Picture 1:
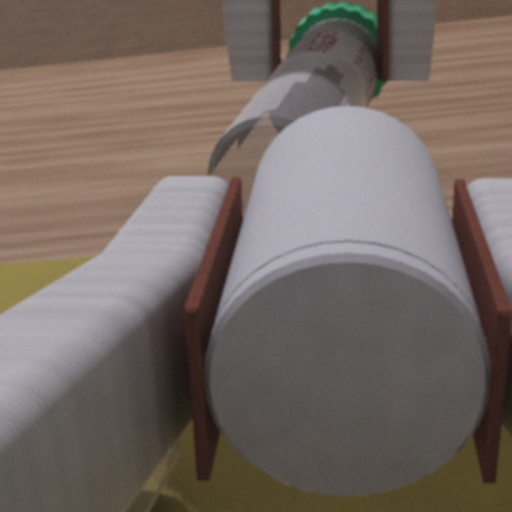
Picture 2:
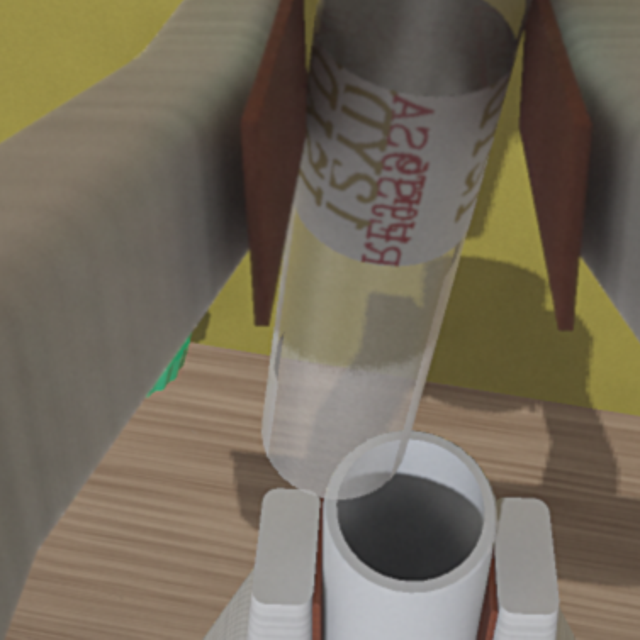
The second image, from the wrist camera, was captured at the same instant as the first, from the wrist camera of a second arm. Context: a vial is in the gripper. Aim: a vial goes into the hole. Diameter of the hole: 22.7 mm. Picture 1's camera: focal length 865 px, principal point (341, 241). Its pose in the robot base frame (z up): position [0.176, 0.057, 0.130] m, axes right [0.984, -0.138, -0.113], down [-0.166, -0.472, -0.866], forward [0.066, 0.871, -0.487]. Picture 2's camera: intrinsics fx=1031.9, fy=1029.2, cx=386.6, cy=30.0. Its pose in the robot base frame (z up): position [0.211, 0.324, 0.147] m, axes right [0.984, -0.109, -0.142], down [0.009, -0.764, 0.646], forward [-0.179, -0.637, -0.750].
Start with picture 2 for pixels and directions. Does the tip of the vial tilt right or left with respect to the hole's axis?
Left
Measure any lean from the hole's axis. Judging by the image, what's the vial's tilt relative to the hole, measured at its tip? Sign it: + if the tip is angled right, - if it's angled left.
-6°
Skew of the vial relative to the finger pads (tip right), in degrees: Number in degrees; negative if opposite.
-9
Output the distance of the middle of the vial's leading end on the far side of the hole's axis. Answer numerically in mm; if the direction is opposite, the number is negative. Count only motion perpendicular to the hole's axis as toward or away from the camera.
+3.0
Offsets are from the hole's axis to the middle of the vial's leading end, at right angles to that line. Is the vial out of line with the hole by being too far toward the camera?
No
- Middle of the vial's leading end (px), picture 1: (272, 183)
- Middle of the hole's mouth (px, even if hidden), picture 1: (347, 195)
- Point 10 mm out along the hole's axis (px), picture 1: (347, 172)
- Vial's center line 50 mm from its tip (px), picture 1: (316, 102)
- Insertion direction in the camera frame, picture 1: [-0.01, 0.41, -0.91]
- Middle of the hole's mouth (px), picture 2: (410, 506)
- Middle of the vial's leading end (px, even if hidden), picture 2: (334, 433)
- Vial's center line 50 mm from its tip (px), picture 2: (383, 193)
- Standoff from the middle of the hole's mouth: 13.5 mm
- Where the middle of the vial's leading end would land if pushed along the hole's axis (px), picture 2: (333, 484)
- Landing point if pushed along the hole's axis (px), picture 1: (264, 215)
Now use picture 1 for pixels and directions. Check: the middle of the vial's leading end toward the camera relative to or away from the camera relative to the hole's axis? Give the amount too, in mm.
Away, 4.6 mm
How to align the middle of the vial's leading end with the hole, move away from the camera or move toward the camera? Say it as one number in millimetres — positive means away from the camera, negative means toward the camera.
-4.6
